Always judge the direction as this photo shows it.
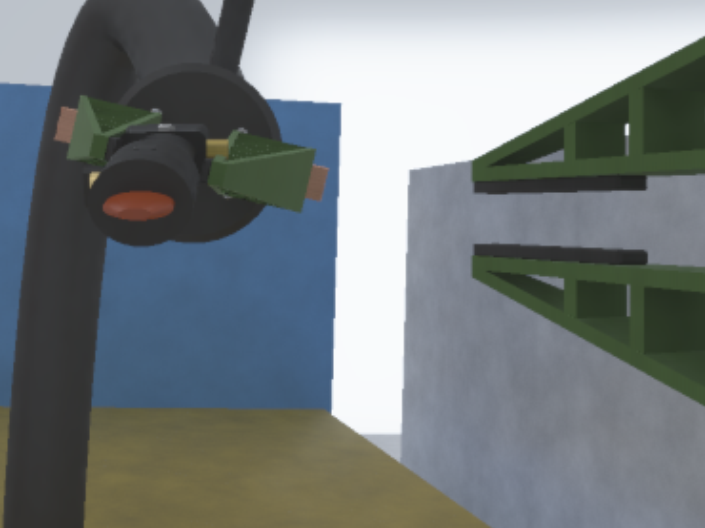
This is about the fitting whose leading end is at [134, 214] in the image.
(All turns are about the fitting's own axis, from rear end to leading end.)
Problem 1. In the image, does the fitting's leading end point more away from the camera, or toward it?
toward

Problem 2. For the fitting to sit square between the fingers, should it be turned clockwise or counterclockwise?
clockwise
